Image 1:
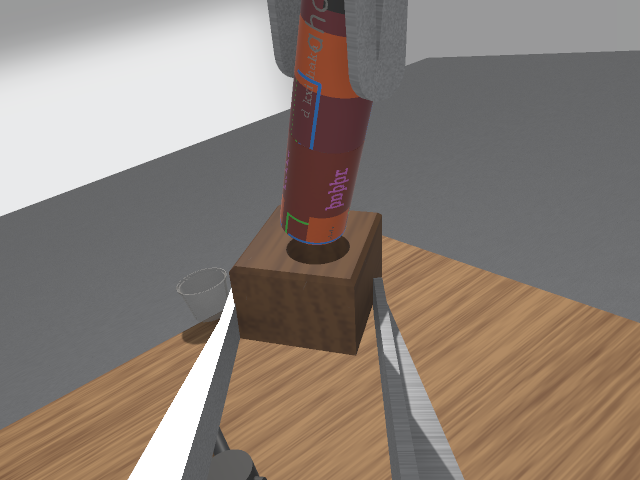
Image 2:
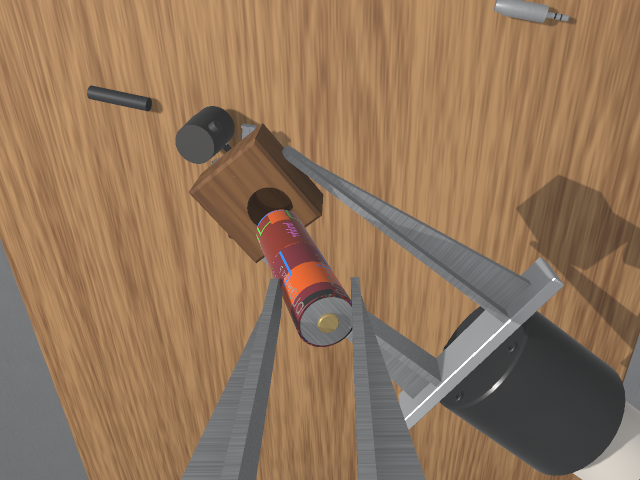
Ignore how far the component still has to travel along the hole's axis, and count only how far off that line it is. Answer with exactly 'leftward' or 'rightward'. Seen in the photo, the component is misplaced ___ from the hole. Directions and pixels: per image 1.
leftward

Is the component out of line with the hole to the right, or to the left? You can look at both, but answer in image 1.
left

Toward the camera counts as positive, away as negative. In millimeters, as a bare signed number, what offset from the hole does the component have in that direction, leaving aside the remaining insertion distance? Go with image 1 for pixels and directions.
6.3

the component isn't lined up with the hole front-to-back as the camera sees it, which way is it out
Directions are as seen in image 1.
forward, toward the camera

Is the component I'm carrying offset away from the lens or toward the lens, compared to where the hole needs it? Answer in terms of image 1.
It's offset toward the lens.

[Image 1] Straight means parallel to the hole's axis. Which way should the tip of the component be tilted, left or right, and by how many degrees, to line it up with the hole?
Right, 9 degrees

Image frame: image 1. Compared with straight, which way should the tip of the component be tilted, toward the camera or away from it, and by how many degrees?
Toward the camera, 15°

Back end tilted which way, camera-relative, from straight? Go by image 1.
Toward the camera.
